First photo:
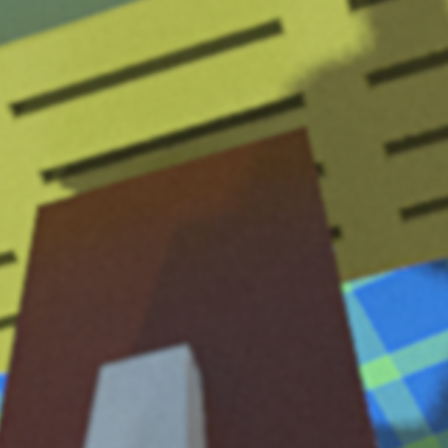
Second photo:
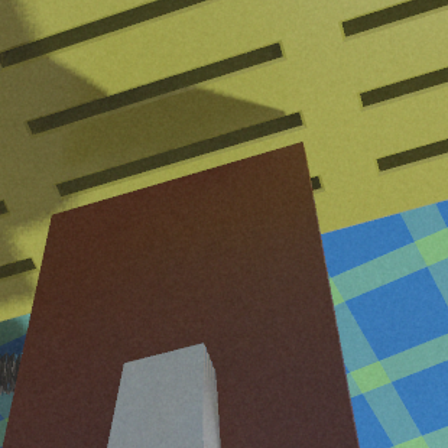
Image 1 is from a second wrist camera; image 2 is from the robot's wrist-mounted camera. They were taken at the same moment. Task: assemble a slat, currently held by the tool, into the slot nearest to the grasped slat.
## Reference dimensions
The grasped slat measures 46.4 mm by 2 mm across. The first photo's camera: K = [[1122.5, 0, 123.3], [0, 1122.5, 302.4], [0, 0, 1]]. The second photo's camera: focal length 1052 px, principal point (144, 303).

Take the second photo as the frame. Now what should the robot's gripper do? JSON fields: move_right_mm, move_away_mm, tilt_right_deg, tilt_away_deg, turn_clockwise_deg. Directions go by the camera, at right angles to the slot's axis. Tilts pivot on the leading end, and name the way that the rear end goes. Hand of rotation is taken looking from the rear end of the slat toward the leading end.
{"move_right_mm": 0.0, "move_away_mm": 0.1, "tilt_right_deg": 0, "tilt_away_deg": 0, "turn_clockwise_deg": 0}
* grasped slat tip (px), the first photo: (169, 170)
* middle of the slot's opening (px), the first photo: (169, 141)
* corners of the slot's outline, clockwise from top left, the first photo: (39, 173), (301, 93), (305, 108), (45, 186)
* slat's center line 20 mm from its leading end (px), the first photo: (170, 235)
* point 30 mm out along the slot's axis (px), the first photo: (169, 234)
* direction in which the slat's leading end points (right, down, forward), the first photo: [0.03, -0.58, 0.81]
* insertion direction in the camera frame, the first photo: [0.03, -0.58, 0.81]
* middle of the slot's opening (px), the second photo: (176, 156)
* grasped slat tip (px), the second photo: (175, 183)
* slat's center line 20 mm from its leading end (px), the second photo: (173, 244)
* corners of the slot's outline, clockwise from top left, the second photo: (55, 186), (299, 112), (303, 126), (60, 198)
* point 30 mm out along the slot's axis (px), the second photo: (174, 244)
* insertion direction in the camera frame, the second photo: [0.04, -0.58, 0.81]
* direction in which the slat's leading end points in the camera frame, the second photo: [0.04, -0.59, 0.81]
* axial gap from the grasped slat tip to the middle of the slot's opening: 10.1 mm
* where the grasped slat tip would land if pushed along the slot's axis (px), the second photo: (176, 156)
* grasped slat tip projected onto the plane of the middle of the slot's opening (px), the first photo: (169, 142)
